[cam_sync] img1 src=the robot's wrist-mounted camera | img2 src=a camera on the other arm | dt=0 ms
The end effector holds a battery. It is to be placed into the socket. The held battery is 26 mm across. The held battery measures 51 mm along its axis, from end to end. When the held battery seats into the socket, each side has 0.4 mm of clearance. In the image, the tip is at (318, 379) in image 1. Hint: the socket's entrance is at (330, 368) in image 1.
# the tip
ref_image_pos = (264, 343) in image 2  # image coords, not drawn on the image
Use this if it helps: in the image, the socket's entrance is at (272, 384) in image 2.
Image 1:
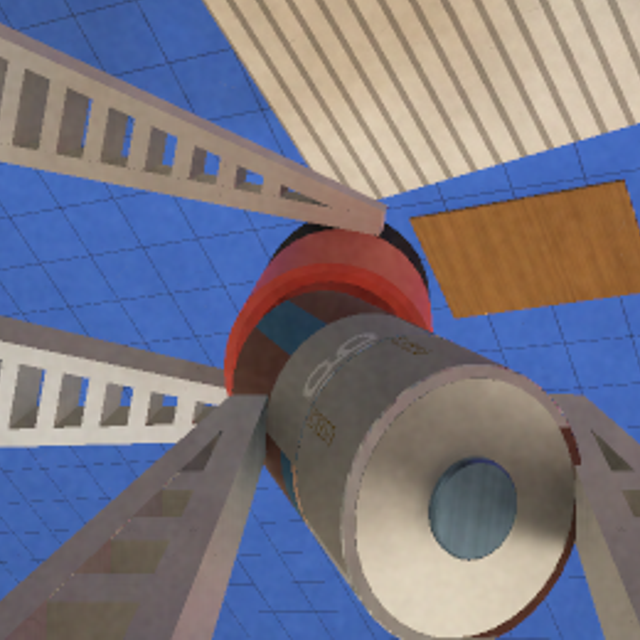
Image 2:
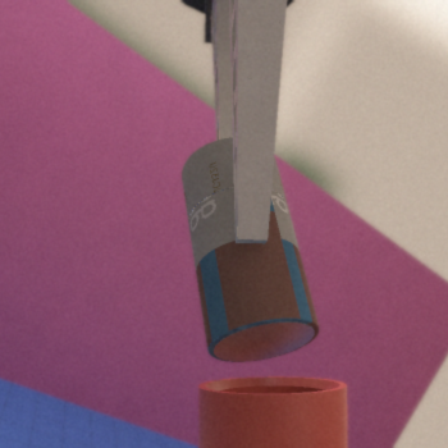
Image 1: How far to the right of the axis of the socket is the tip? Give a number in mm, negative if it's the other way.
-1.3

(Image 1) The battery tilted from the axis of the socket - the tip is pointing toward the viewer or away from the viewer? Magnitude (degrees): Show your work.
Tip at (318, 379)
50 mm back along its center line: (470, 505)
If it were straight, that would be at (265, 595)
The difference has a component of 109.1 px toward the viewer
At about 10.54 px/mm, that's 109.1 / 10.54 = 10.4 mm
Its tail end leans asin(10.4 / 50) = 12° that way, so its tip points away from the viewer
Answer: 12° away

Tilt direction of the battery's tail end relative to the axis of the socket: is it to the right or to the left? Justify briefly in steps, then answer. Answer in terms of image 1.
Tip at (318, 379)
50 mm back along its center line: (470, 505)
If it were straight, that would be at (265, 595)
The difference has a component of 182.8 px to the right
At about 10.68 px/mm, that's 182.8 / 10.68 = 17.1 mm
Its tail end leans asin(17.1 / 50) = 20° that way, so its tip points to the left
Answer: Right

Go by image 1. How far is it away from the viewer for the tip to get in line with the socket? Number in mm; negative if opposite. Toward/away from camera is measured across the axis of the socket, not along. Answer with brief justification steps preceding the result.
Image 1: tip at (318, 379), socket at (330, 368)
Image 2: tip at (264, 343), socket at (272, 384)
Let g be the gap along the axis, d the offset away from image 1's camera, and s the offset to the right in image 1
s ≈ -1.3 mm
In image 1 it looks 1.9 mm out along the axis: 0.37 g + 0.93 d + 0.01 s = 1.9
In image 2 it looks 9.2 mm out along the axis: 0.99 g - 0.01 d + 0.12 s = 9.2
Solving: g = 9.4 mm, d = -1.7 mm
Answer: 1.7
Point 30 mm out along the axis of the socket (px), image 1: (309, 460)
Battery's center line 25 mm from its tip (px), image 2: (245, 250)
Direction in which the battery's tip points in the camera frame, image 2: [0.19, 0.90, -0.40]
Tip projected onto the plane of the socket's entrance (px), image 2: (264, 384)
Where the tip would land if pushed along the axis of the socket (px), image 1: (324, 356)

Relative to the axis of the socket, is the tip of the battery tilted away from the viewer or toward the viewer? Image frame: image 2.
Toward

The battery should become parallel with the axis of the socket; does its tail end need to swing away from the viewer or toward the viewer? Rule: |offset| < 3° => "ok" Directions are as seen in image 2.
Toward

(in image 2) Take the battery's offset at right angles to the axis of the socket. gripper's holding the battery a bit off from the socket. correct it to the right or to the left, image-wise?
to the right

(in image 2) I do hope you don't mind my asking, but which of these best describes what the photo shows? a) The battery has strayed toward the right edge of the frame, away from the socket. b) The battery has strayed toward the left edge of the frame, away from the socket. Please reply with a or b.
b
